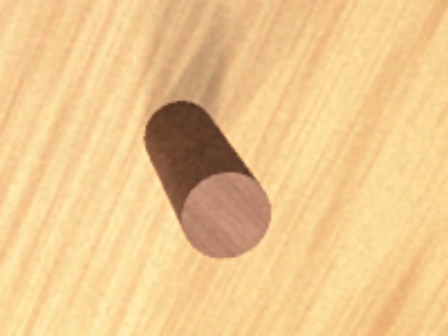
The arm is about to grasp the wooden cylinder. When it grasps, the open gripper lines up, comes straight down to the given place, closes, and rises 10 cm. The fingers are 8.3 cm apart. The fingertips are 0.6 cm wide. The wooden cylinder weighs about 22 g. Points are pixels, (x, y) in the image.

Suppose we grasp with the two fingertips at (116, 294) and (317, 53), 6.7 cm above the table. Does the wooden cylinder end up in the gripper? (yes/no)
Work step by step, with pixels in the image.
Way in: clear.
The fingers overlap it by 2.0 cm from their tips.
Width at the pads: 2.2 cm
Once gripped, the pads press on it head-on.
Weight: about 22 g
Center of mass: (200, 172), 0.3 cm horizontally from the middle of where it's gripped
The pads can hold that.
Answer: yes
